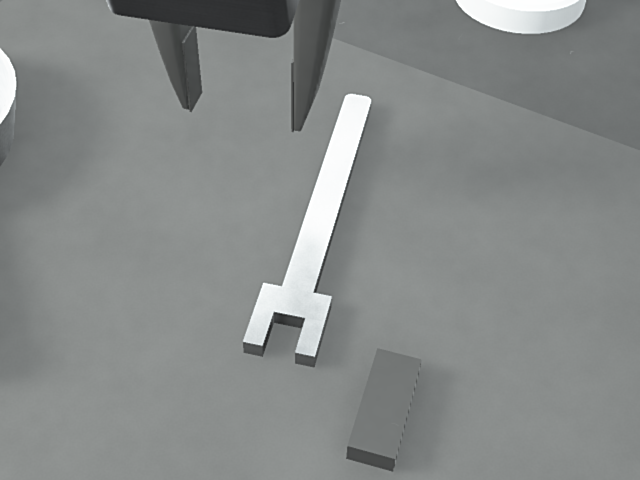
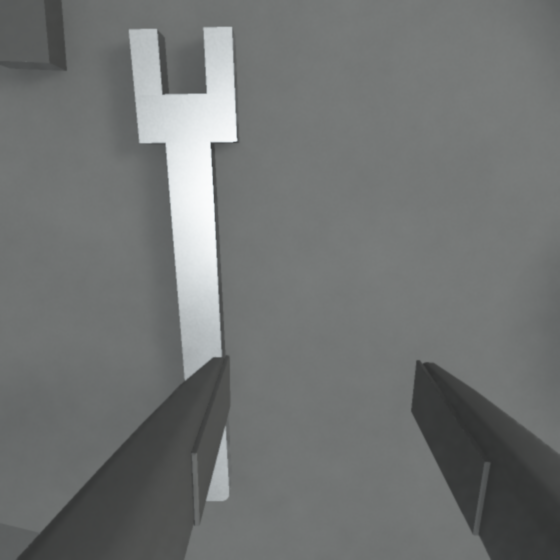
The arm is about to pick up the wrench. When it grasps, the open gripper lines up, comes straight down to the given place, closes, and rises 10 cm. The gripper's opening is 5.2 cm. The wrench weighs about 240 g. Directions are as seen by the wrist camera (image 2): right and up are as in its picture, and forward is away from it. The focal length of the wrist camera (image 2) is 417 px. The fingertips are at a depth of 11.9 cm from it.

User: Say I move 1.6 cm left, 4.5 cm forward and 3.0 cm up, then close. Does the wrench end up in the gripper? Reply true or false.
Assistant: false

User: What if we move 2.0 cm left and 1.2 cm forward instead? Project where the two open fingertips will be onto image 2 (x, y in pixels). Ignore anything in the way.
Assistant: (172, 371) and (338, 376)

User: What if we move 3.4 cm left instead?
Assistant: (111, 381) and (293, 386)

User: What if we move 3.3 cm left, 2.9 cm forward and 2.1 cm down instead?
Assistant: (146, 420) and (293, 425)

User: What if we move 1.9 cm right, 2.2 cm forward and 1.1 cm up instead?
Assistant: (292, 333) and (447, 337)
